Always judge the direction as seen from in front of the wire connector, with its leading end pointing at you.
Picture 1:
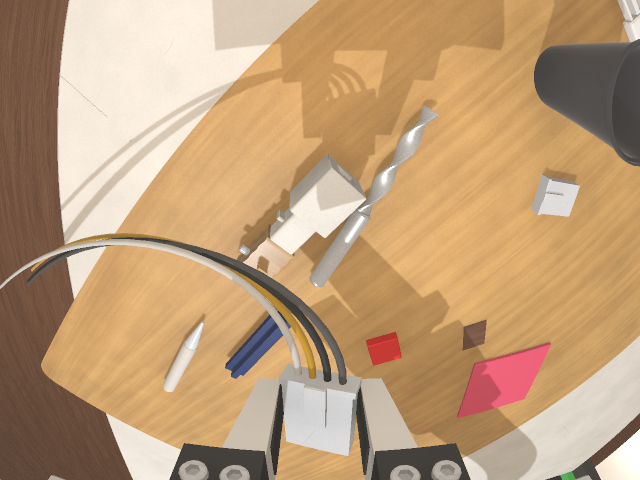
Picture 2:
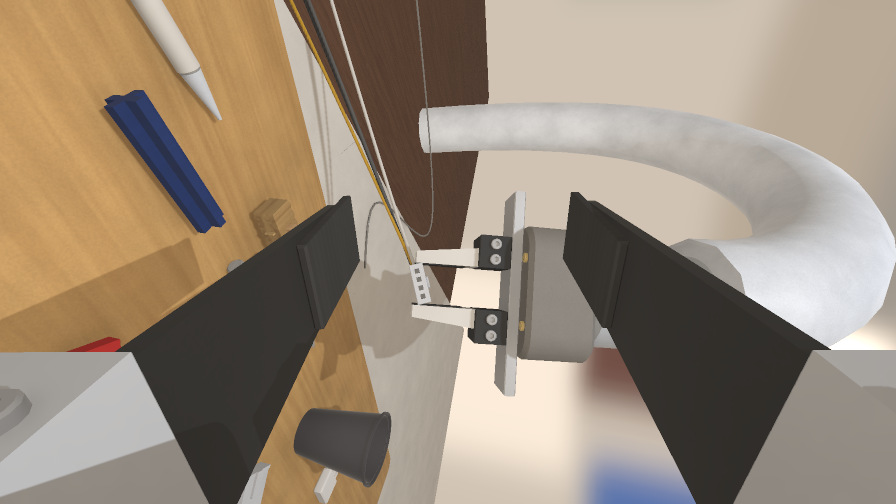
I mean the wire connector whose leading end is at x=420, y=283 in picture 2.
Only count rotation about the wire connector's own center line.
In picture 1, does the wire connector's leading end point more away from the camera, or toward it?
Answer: away

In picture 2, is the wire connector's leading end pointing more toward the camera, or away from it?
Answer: toward

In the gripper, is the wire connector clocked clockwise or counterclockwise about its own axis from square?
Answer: counterclockwise
